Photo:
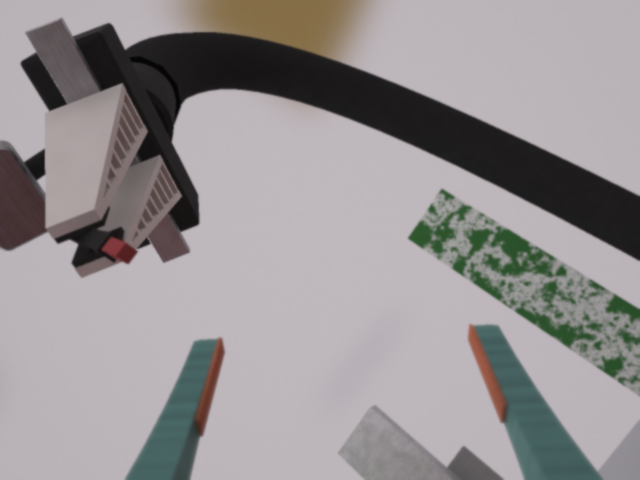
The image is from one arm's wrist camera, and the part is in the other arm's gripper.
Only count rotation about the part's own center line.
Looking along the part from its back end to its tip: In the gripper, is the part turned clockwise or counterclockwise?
Clockwise
